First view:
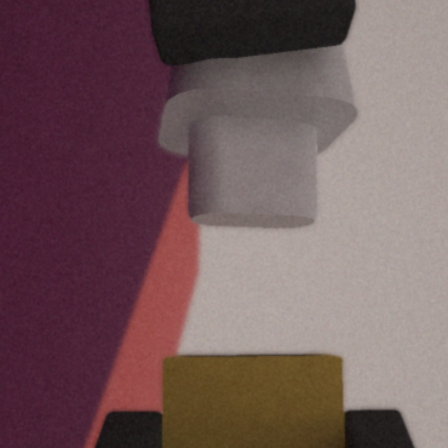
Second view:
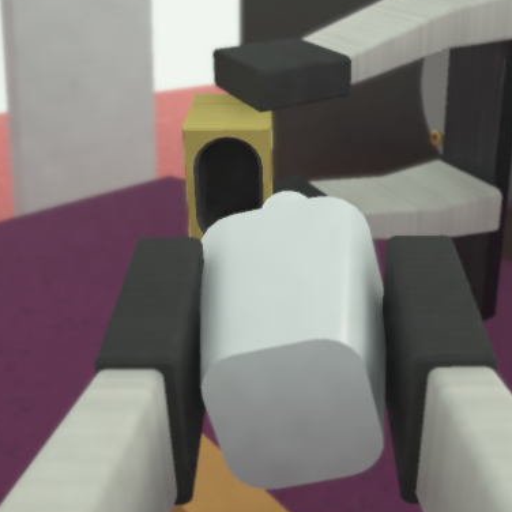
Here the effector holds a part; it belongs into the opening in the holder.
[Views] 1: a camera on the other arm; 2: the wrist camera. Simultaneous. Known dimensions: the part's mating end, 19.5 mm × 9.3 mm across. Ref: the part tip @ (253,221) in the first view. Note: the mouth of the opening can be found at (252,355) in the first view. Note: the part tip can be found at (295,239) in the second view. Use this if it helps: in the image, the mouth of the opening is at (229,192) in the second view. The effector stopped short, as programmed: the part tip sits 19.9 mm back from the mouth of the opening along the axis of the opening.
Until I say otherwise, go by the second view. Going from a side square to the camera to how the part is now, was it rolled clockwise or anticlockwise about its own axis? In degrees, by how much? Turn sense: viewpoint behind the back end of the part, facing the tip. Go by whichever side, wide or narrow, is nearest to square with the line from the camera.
anticlockwise, 14 degrees

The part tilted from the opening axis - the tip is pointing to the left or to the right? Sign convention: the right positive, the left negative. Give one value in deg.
+2

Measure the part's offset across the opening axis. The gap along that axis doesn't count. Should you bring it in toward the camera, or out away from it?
Out away from it

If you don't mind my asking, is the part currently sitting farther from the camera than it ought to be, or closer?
closer

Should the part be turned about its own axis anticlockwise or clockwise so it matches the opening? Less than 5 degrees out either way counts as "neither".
clockwise

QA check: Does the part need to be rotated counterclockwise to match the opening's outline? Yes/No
No

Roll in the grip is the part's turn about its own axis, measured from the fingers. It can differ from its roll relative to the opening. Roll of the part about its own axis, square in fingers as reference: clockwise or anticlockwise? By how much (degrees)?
anticlockwise, 13 degrees
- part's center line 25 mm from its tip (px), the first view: (252,60)
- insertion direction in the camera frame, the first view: [0.01, 1.00, -0.08]
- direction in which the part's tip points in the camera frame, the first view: [0.01, 0.99, -0.11]
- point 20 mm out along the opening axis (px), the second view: (221,243)
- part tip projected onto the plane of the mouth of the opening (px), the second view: (292,189)
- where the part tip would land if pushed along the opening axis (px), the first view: (255,357)
